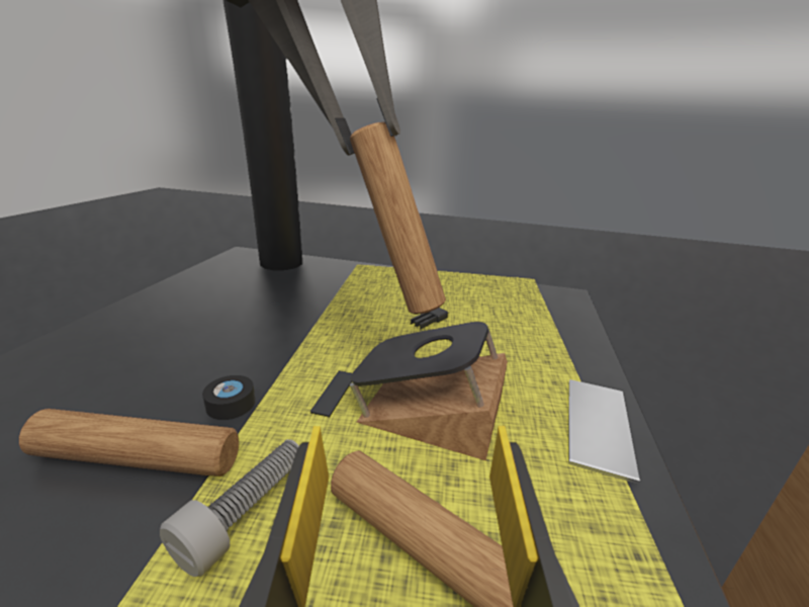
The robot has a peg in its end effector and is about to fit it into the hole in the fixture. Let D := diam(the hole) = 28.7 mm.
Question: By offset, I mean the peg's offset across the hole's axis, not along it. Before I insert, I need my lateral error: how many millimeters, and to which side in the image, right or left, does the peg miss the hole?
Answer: 6.6 mm, right
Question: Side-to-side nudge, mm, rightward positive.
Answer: -6.6 mm
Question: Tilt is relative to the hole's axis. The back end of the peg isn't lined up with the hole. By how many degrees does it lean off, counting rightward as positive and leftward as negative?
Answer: +2°
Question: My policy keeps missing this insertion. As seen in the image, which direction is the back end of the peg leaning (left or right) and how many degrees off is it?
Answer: Right, 2 degrees
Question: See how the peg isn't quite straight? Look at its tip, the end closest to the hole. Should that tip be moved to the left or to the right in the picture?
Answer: Right
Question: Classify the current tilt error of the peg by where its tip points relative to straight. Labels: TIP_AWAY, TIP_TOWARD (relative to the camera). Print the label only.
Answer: TIP_TOWARD
